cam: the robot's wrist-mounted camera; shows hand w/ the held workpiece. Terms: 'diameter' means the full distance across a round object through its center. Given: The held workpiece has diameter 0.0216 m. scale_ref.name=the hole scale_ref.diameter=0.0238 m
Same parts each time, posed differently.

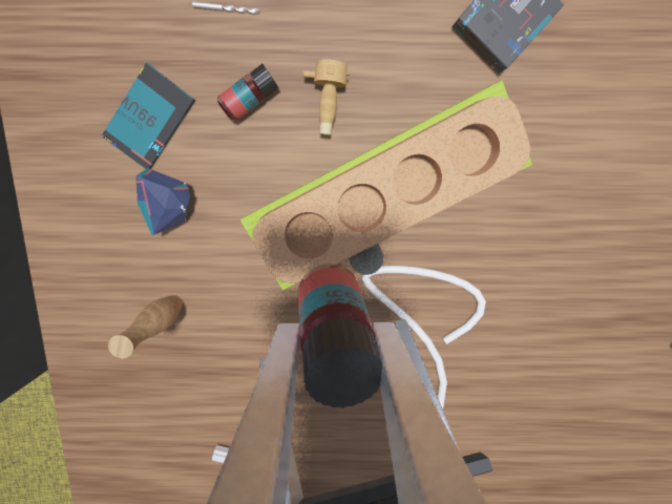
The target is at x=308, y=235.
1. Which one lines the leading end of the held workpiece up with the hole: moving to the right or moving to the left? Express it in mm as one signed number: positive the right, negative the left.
-9.3
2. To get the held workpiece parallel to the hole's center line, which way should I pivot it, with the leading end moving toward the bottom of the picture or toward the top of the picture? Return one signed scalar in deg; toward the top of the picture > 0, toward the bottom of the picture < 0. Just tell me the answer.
-9
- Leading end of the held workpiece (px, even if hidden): x=328, y=287
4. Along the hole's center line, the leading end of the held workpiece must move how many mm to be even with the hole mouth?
Can't tell exactly from nearly end-on: probably 45 to 65 mm. A look from the side would settle it.

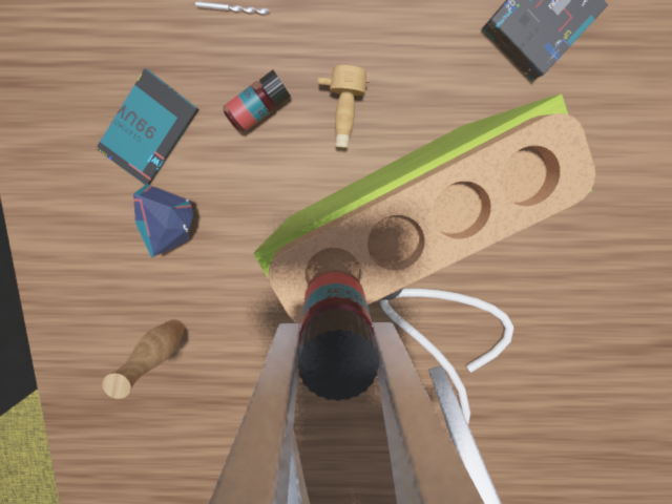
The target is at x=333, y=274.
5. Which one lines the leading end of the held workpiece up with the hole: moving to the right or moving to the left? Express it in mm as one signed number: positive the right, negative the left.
0.0
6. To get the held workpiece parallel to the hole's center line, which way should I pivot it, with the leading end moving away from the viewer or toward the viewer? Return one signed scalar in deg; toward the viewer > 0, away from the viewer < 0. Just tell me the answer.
0
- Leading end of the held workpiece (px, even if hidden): x=334, y=295
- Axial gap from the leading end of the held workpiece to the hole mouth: 22.5 mm

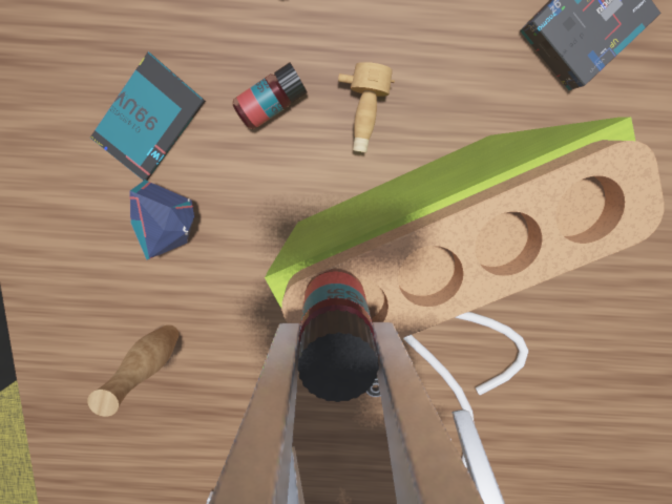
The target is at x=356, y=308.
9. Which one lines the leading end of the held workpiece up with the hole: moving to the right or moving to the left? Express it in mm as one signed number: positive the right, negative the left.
7.4
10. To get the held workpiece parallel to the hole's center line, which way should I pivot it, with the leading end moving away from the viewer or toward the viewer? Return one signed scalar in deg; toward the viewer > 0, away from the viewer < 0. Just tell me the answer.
0
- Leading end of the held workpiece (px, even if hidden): x=334, y=294
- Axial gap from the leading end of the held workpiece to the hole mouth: 0.4 mm

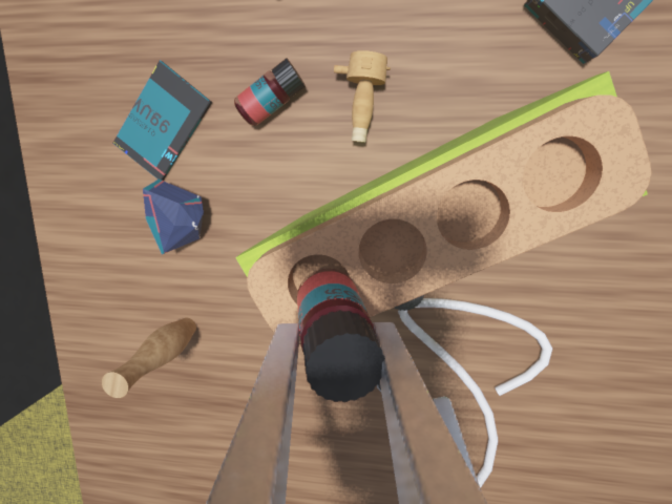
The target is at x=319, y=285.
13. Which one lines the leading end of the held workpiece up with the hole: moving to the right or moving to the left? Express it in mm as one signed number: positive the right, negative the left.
-3.5
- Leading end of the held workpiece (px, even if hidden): x=326, y=294
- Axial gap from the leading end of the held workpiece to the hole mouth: 2.2 mm

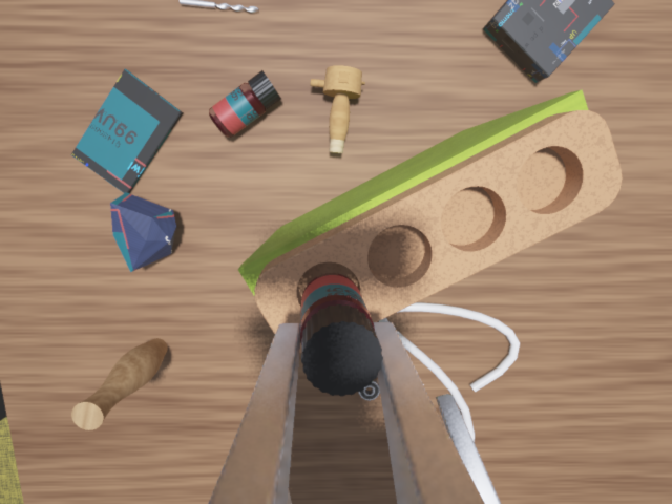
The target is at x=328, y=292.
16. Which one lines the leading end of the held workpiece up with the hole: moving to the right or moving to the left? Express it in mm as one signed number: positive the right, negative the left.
-0.6
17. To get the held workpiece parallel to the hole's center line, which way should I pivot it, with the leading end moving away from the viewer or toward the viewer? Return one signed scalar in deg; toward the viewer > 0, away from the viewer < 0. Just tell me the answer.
3
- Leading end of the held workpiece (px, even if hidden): x=331, y=300
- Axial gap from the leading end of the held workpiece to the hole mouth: 2.7 mm

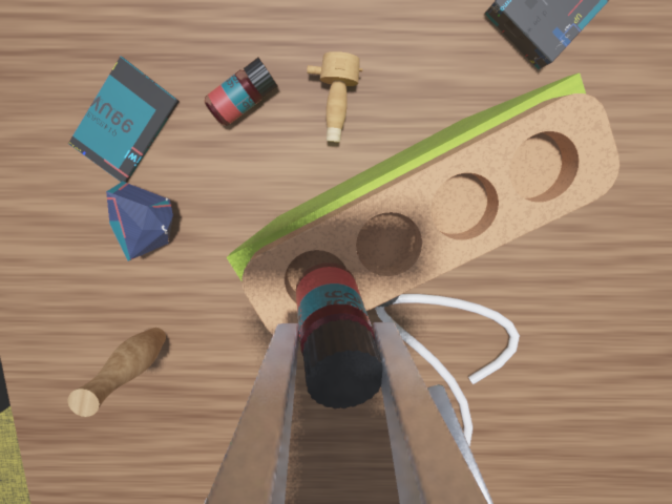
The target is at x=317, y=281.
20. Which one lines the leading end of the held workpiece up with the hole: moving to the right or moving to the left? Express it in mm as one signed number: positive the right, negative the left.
-3.2
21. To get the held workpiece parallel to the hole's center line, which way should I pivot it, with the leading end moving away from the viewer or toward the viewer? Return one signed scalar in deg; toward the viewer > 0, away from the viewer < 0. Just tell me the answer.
-11
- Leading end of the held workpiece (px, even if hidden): x=325, y=286
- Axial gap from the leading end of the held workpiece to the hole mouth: 3.3 mm

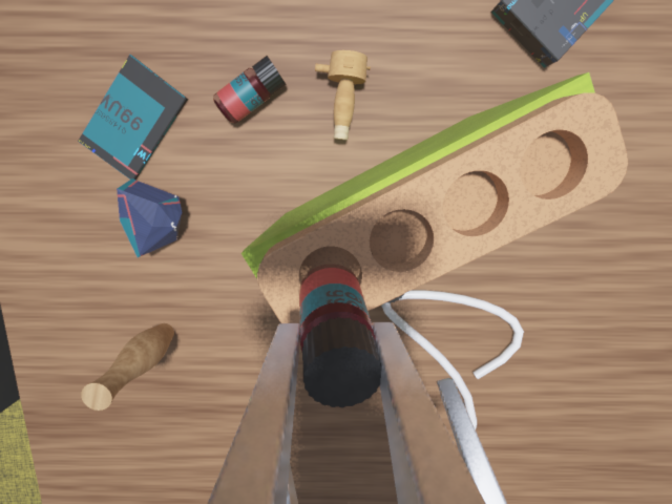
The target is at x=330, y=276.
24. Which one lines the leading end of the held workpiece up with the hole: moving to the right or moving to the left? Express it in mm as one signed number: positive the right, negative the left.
0.6
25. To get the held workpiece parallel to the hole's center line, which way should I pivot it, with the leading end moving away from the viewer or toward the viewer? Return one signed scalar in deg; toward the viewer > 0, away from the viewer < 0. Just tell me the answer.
-9
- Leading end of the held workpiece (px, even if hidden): x=329, y=287
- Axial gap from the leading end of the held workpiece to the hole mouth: 6.2 mm

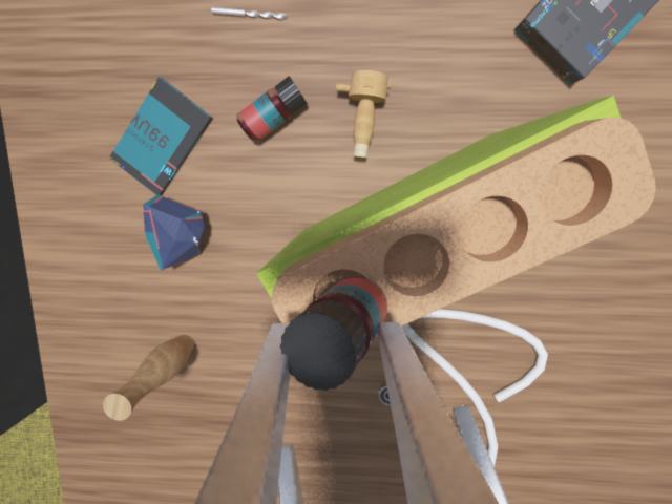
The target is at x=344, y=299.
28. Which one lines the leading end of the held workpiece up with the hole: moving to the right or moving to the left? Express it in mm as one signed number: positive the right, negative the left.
-5.5
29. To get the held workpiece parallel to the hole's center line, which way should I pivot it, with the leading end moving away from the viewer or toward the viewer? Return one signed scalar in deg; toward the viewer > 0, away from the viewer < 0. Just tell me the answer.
7
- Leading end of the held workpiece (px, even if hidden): x=359, y=304
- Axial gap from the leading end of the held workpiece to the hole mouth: 3.6 mm
